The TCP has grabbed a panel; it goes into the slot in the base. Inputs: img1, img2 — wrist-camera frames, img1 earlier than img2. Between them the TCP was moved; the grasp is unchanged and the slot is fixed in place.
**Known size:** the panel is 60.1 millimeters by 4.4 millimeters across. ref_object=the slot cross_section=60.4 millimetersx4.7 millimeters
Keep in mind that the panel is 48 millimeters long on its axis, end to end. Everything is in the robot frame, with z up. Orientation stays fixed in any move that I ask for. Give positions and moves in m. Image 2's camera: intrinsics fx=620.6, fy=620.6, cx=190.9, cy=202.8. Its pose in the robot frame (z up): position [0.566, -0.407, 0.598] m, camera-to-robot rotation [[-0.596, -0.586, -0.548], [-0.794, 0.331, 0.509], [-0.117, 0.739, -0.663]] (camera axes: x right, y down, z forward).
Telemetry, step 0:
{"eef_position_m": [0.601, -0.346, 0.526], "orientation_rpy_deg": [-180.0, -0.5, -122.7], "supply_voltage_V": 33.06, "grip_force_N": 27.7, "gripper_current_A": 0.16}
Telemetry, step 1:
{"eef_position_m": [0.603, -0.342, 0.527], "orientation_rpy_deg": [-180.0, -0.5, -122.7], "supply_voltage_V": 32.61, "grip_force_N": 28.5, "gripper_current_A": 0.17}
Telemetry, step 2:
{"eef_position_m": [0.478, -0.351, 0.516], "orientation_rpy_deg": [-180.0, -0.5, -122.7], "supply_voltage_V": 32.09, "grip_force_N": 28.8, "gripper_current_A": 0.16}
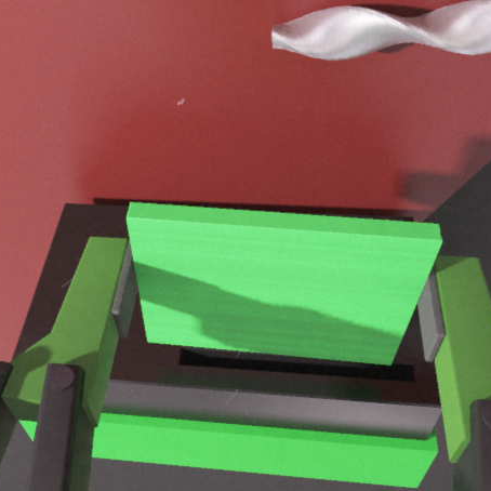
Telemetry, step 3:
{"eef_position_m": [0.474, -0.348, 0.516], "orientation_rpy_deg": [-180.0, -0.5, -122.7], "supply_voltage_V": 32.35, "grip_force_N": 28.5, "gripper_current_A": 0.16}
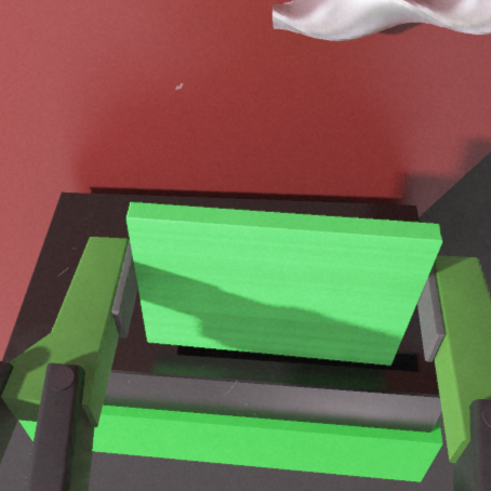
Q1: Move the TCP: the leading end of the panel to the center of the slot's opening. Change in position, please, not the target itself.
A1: [-0.008, -0.004, -0.001]
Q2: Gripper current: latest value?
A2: 0.16 A
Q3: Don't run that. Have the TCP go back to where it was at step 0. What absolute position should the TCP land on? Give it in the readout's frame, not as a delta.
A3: [0.601, -0.346, 0.526]
